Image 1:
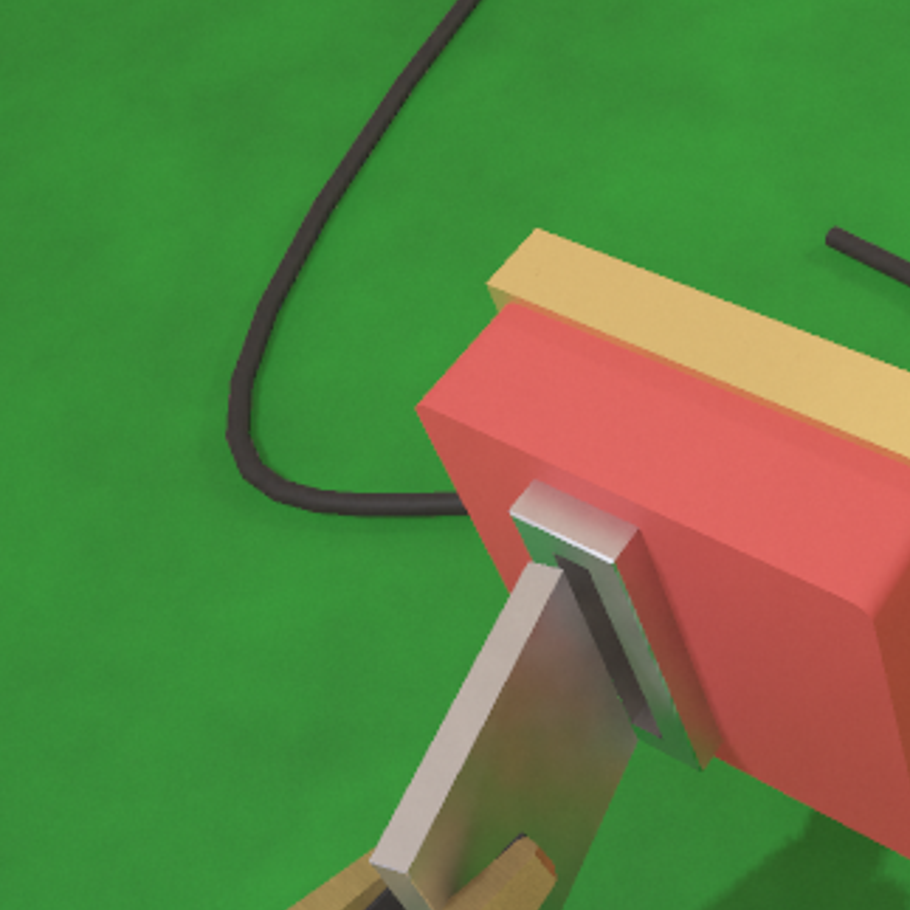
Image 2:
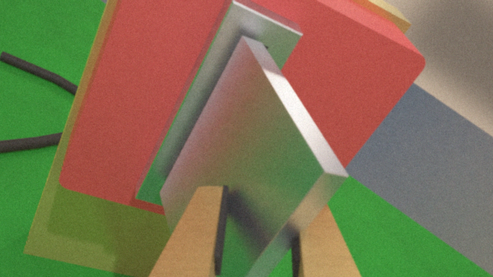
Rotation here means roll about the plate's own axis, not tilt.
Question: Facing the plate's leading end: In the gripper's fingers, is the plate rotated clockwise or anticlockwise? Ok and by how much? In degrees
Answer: 29 degrees anticlockwise
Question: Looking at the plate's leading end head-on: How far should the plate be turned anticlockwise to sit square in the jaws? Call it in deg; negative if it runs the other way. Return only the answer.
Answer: -29
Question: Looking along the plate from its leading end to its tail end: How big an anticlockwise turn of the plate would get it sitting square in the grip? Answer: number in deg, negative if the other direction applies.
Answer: -29
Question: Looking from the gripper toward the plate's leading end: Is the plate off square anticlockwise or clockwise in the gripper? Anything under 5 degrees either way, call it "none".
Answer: Clockwise
